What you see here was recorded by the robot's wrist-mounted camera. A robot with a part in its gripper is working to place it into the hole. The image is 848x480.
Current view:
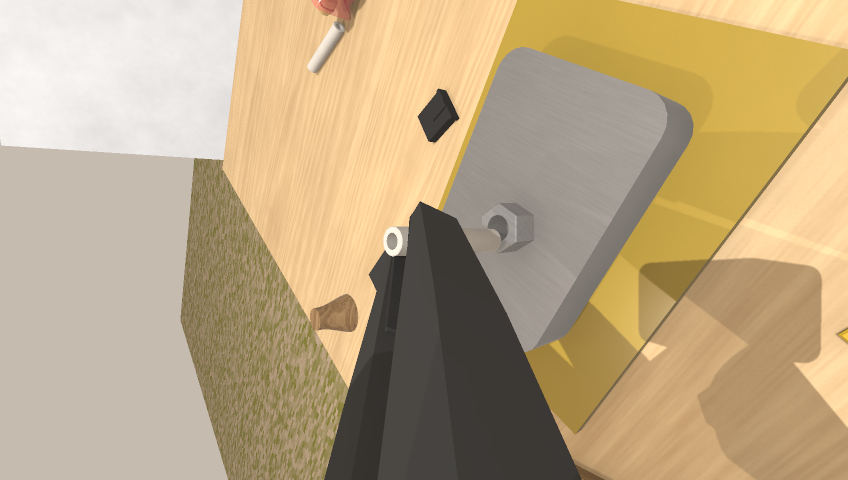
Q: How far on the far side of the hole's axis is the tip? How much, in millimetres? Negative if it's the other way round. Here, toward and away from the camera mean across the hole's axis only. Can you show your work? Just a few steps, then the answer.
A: Tip at [491, 240], hole at [497, 228]
Gap along the axis ≈ 2.9 mm
Pushed straight in, it lands at [496, 240]
Its miss has a component of 2.5 px away from the camera
Scale that way ≈ 2.09 px/mm
Offset = 2.5 / 2.09 = 1.2 mm
Answer: 1.2

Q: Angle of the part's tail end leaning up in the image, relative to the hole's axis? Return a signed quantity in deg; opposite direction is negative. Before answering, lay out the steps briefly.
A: Tip at [491, 240]
30 mm back along its center line: [434, 241]
If it were straight, that would be at [431, 245]
The difference has a component of 4.7 px up in the image
At about 3.09 px/mm, that's 4.7 / 3.09 = 1.5 mm
Its tail end leans asin(1.5 / 30) = 3° that way, so its tip points down in the image
Answer: 3

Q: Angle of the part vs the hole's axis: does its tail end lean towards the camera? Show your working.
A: If it were straight, the part would be seen about 40° from end-on
It's seen about 37° from end-on
Its tail end leans 40 - 37 = 3° towards the camera, so its tip points away from the camera
Answer: Yes

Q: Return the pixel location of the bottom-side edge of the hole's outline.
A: [498, 241]

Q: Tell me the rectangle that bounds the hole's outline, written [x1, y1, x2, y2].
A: [487, 215, 508, 241]

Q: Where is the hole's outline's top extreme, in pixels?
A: [496, 215]

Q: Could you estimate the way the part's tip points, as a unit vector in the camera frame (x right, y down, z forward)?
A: [0.72, 0.00, 0.69]

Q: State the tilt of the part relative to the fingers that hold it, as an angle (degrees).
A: 55°

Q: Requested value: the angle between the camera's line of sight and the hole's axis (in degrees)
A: 39°

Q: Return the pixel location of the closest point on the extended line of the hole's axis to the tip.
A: [492, 228]
